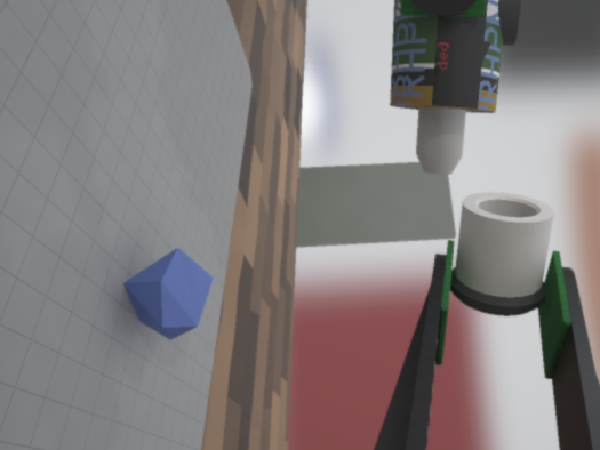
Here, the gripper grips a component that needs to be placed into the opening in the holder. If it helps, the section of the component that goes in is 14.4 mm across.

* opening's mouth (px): (507, 205)
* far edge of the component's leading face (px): (438, 171)
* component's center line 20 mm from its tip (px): (442, 106)
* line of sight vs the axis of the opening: 72.2°
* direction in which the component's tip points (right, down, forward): [-0.07, 0.98, 0.16]
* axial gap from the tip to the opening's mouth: 1 mm
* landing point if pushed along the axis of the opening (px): (437, 175)
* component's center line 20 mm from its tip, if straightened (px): (443, 107)
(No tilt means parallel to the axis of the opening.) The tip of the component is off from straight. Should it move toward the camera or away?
away
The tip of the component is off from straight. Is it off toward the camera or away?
toward
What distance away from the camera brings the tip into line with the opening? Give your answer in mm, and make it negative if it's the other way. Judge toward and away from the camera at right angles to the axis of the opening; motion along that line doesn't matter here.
-23
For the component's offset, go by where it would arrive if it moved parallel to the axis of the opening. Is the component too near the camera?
No
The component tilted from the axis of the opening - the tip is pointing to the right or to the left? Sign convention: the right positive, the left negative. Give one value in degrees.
+1.4
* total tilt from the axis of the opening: 10.4°
